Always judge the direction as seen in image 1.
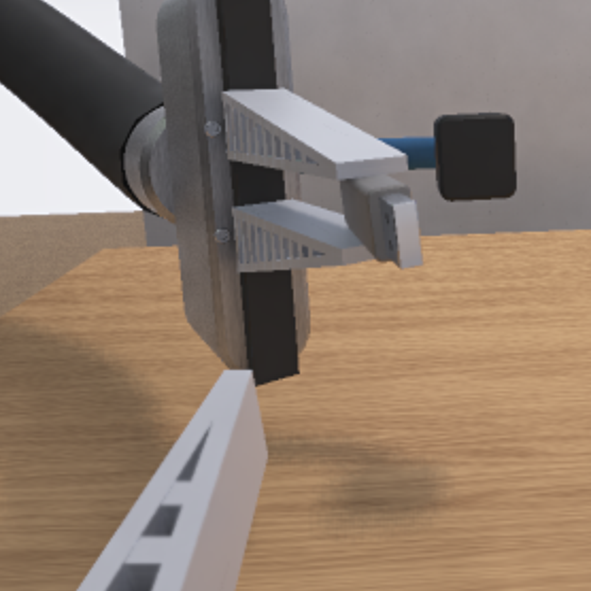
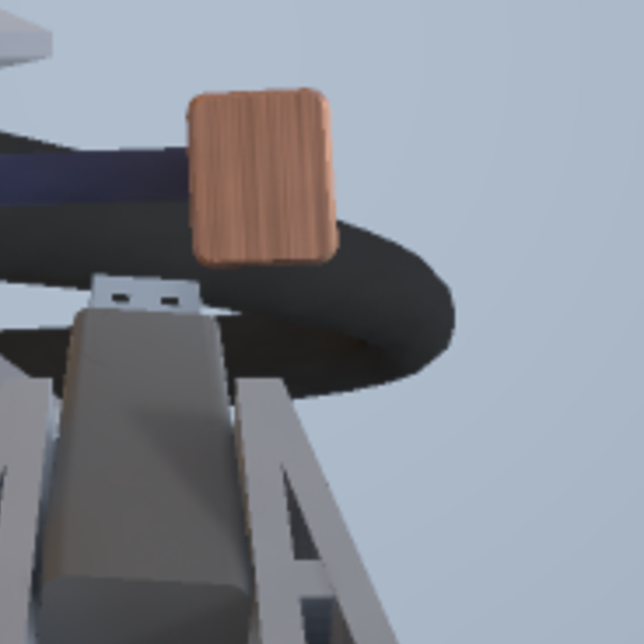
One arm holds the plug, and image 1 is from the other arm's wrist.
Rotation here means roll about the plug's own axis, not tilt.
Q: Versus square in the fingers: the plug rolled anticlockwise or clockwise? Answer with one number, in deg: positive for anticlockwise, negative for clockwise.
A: 4.1
